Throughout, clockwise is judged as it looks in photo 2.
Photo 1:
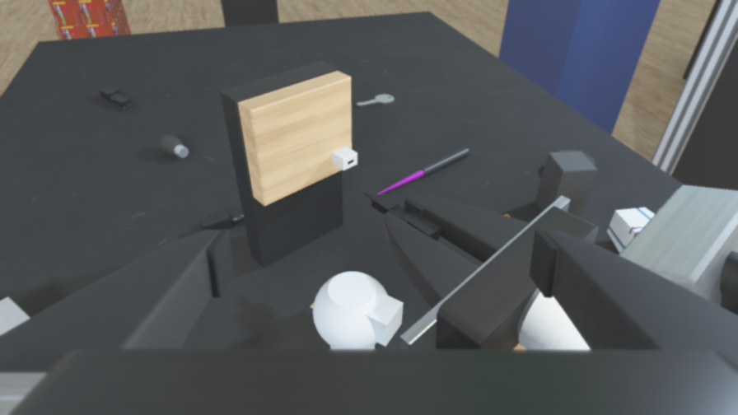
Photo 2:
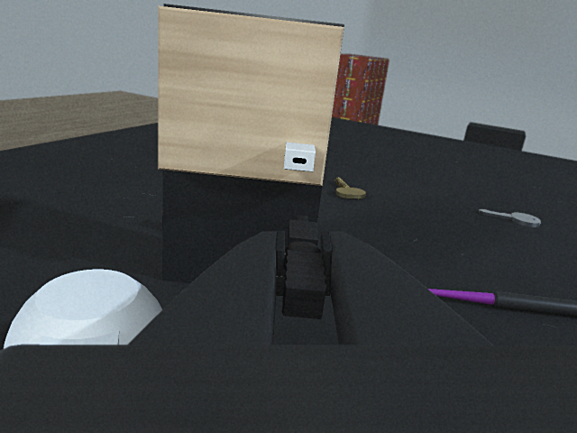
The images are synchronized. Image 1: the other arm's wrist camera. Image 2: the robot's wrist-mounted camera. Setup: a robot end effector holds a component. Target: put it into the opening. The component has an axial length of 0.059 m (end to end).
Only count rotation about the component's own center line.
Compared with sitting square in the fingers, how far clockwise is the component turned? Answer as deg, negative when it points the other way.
6
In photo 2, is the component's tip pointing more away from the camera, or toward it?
Away
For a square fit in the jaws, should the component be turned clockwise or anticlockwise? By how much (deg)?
Anticlockwise, 6°
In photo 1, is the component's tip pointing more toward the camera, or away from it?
Away
